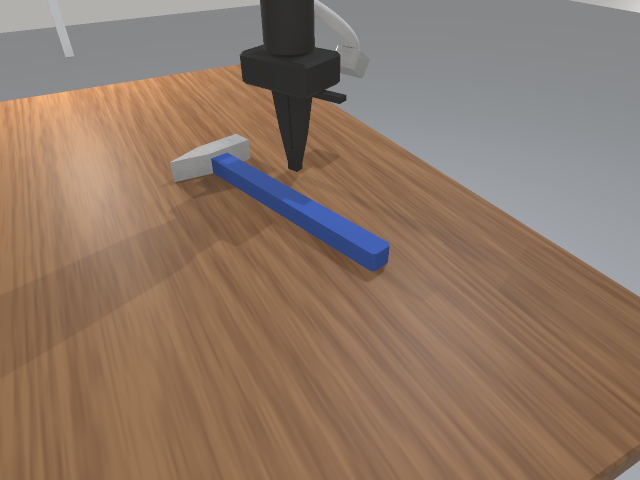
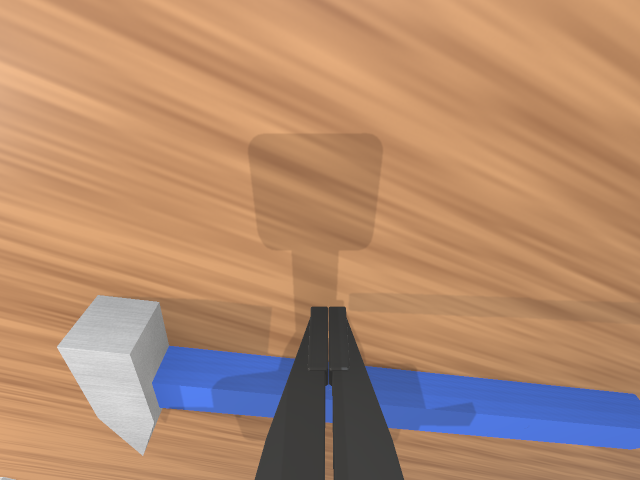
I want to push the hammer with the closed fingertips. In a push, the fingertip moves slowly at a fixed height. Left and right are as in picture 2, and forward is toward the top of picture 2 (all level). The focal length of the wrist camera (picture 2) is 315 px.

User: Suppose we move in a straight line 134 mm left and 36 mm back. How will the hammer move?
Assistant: It slides, and turns counterclockwise by about 60° (seen from above).
